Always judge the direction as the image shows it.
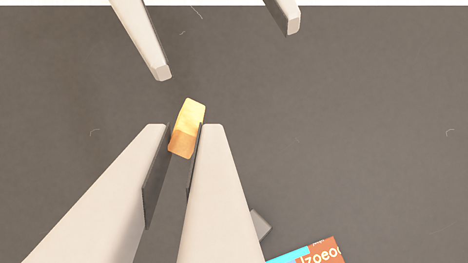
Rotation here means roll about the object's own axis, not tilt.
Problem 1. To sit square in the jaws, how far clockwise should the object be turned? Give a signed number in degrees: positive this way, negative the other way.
-27
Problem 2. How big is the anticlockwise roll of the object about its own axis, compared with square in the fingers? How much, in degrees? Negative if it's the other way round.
-27
